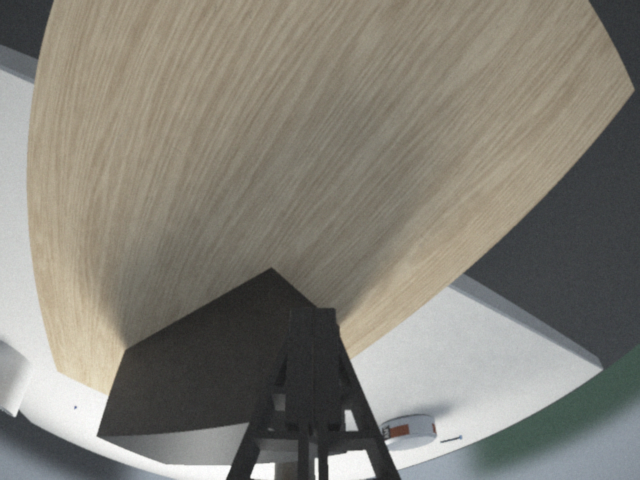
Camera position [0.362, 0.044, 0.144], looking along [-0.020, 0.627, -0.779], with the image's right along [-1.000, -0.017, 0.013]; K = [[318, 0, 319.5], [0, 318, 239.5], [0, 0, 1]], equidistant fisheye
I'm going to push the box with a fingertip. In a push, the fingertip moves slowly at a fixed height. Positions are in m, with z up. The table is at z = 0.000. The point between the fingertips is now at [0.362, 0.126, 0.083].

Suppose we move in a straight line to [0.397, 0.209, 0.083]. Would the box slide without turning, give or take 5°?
Yes.
